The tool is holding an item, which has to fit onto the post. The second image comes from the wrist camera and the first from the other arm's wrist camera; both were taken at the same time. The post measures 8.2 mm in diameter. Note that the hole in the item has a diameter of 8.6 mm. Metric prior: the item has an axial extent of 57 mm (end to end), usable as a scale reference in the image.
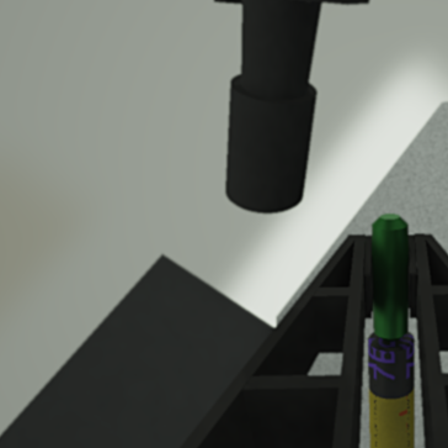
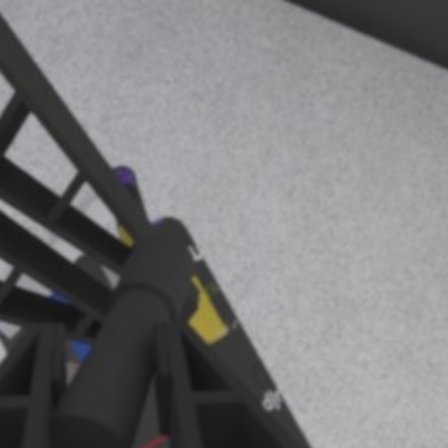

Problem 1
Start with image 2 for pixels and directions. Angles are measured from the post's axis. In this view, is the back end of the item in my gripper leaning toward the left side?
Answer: Yes
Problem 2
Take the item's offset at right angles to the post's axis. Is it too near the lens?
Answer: Yes
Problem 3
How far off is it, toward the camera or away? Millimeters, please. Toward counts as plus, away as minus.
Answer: +28 mm
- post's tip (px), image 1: [389, 216]
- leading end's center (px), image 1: [265, 193]
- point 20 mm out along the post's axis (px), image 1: [388, 124]
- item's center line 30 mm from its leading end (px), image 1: [280, 27]
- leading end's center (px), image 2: [163, 261]
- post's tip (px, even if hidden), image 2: [163, 342]
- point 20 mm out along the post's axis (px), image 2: [177, 395]
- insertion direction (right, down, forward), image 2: [-0.10, -0.46, 0.88]
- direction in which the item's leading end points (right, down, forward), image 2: [0.25, -0.45, 0.86]
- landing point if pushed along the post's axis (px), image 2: [157, 240]
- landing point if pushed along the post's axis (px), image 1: [268, 244]
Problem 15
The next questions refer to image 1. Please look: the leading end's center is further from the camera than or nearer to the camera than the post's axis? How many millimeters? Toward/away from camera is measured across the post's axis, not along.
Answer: nearer, 15 mm
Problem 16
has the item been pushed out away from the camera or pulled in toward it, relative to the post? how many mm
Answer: pulled in toward the camera, 15 mm
